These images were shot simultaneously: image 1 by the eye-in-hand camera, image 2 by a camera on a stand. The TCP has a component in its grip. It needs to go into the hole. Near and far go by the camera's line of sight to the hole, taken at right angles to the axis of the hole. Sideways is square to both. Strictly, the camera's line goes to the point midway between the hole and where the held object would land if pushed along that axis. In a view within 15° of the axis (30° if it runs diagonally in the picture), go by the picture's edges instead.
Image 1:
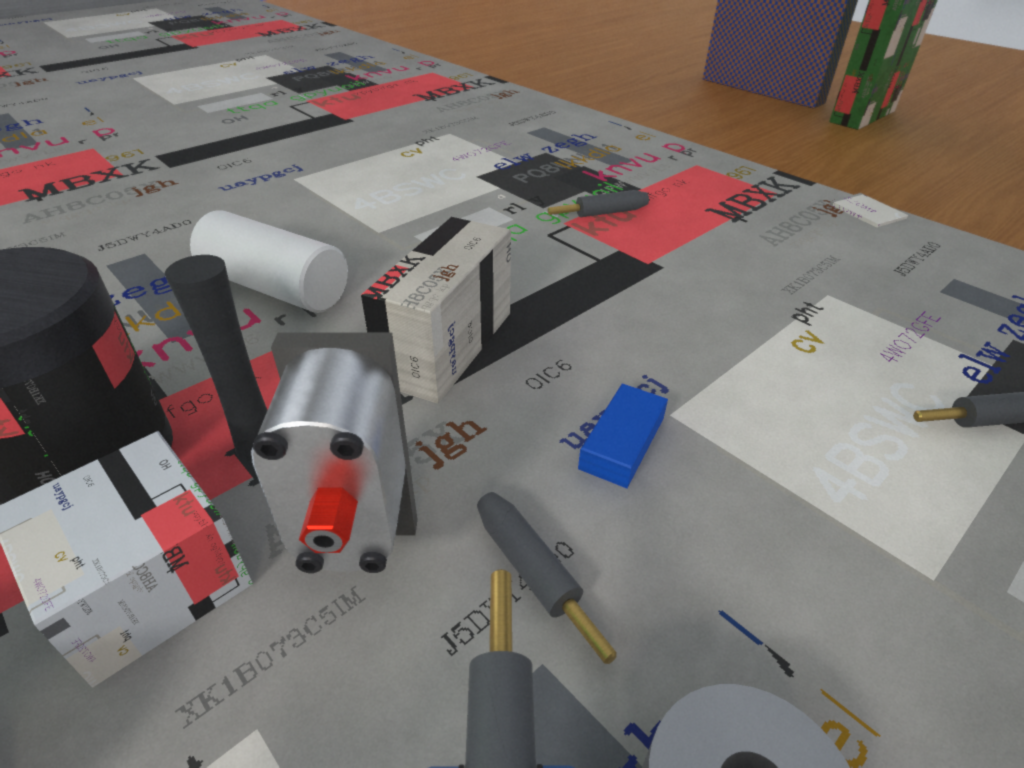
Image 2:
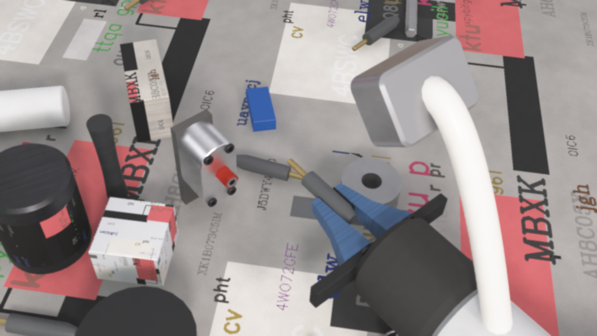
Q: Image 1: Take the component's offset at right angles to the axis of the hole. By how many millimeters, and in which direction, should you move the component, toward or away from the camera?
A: 8.8 mm away from the camera
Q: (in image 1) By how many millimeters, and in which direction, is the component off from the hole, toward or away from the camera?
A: 8.8 mm toward the camera
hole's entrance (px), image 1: (323, 541)
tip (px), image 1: (501, 573)
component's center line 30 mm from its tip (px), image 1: (500, 742)
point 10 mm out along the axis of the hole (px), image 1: (312, 584)
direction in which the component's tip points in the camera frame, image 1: [-0.01, -0.65, 0.76]
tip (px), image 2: (289, 160)
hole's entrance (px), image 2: (232, 182)
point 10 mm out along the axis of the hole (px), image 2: (242, 192)
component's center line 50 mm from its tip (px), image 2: (344, 211)
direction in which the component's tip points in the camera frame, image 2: [-0.64, -0.60, 0.48]
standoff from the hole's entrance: 9.4 mm
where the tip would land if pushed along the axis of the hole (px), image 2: (279, 151)
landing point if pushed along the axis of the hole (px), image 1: (501, 532)
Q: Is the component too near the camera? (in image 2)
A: No
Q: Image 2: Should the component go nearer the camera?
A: Yes
